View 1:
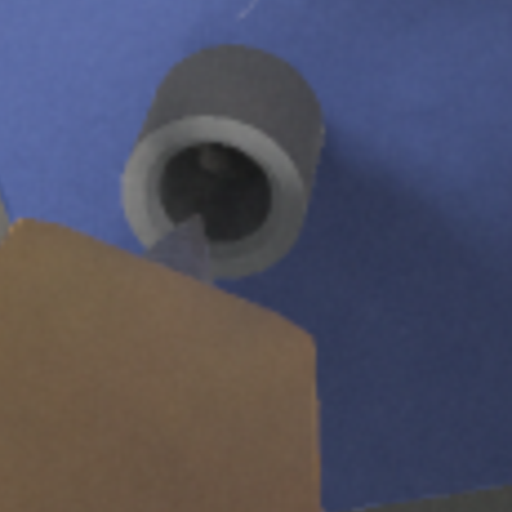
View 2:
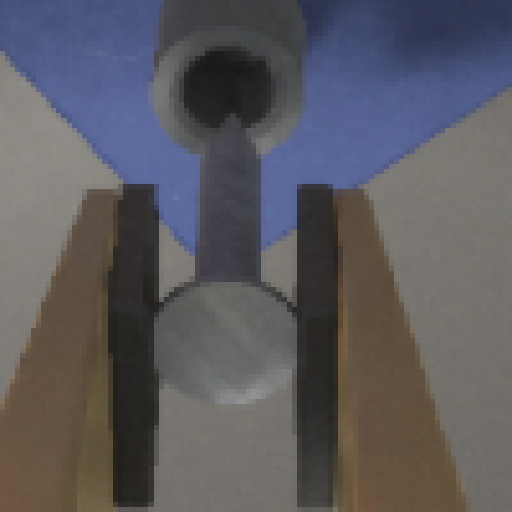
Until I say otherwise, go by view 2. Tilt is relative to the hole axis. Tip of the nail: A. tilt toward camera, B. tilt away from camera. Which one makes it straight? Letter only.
B
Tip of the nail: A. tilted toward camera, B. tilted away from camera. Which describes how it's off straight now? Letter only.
A
